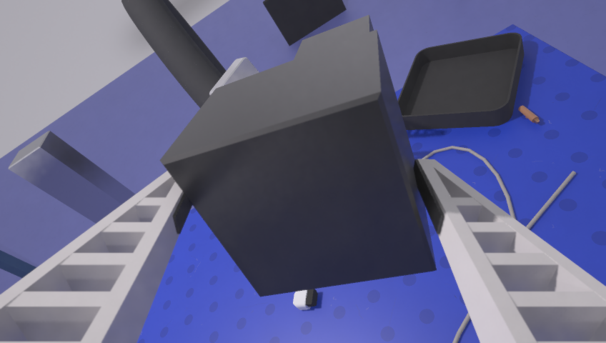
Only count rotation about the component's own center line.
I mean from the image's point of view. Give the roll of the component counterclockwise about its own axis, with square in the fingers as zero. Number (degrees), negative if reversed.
22
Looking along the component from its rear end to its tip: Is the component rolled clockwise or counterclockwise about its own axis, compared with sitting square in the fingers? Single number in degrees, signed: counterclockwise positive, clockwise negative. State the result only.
22
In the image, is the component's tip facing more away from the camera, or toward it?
away
